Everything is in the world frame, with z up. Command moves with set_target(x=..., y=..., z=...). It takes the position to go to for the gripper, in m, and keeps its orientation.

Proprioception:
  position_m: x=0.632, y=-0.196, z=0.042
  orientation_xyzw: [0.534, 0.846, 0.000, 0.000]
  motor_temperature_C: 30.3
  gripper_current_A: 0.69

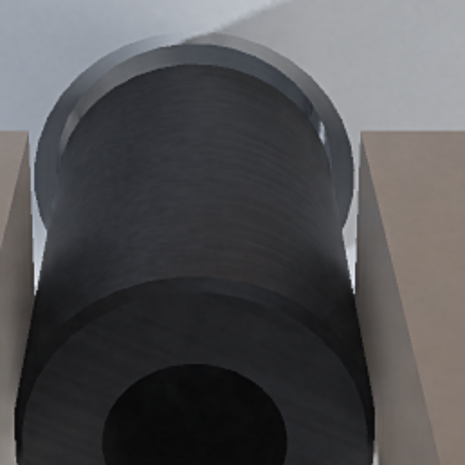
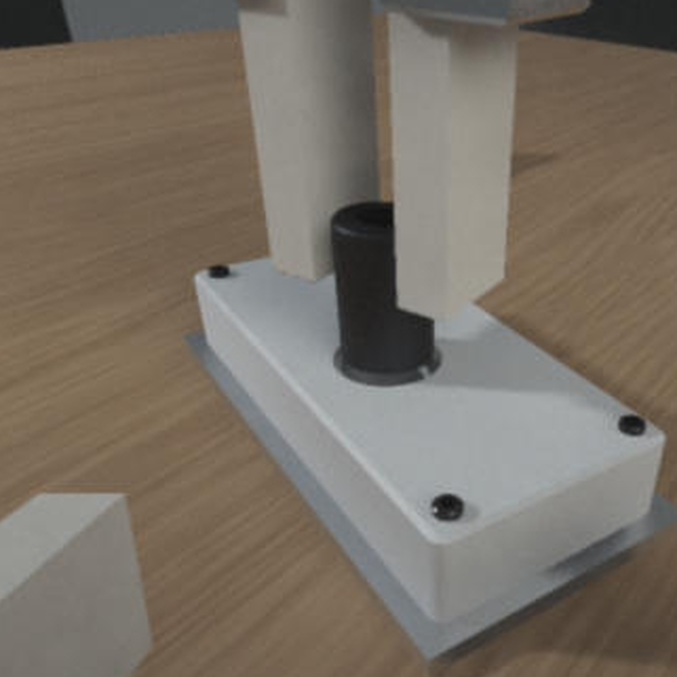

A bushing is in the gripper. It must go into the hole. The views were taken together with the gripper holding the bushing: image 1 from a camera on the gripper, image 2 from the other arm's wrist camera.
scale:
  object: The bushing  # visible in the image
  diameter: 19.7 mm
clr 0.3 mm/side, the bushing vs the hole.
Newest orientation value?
[0.534, 0.846, 0.000, 0.000]

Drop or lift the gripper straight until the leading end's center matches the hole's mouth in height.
set_target(x=0.632, y=-0.196, z=0.040)
